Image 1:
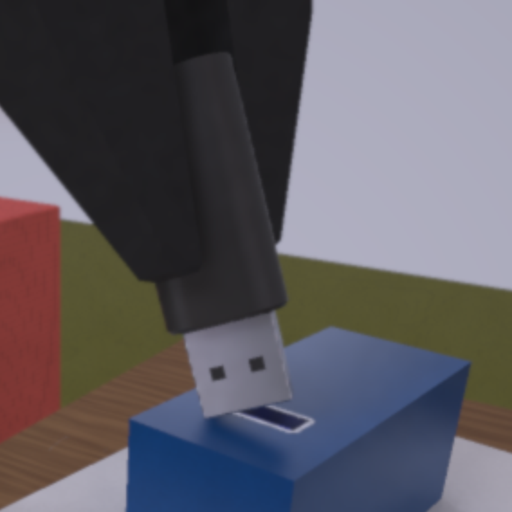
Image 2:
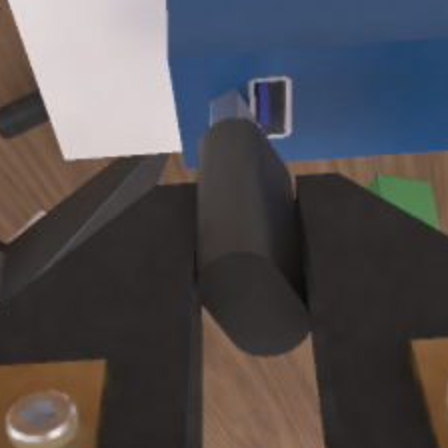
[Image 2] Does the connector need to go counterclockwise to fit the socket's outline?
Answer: No

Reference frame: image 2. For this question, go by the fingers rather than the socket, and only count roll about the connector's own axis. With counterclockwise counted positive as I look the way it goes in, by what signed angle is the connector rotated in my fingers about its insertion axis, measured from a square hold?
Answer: 27°

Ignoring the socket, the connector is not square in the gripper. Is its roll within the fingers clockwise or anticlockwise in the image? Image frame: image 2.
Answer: Anticlockwise

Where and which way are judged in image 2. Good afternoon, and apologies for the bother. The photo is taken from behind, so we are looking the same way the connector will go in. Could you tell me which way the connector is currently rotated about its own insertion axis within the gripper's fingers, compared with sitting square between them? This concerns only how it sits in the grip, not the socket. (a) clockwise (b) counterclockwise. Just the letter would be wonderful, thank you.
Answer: b

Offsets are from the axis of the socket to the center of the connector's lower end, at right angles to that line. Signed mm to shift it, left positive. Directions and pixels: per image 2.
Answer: -4.4 mm

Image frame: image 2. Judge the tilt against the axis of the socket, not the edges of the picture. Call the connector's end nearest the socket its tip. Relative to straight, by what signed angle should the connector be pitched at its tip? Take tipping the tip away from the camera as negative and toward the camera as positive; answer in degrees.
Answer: +22°
